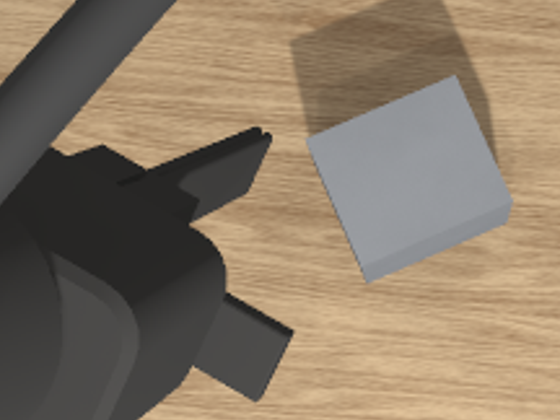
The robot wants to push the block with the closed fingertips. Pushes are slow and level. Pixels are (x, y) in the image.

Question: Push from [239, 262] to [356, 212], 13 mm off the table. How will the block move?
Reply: It slides along with almost no turn.
